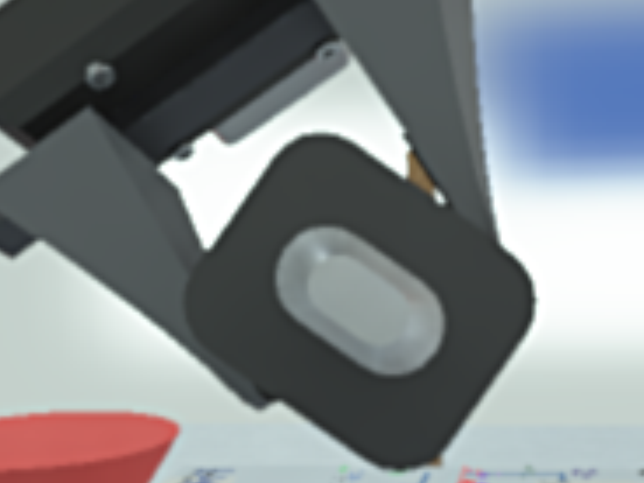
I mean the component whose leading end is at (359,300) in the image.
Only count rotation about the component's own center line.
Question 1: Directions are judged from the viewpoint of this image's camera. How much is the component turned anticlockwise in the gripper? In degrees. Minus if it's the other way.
21

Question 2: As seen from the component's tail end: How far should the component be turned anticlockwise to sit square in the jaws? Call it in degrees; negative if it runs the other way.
21

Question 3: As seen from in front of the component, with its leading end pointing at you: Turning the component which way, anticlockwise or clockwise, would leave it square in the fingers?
clockwise

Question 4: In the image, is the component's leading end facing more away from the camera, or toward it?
toward

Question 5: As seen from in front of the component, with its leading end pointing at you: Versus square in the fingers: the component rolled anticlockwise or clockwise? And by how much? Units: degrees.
anticlockwise, 21°
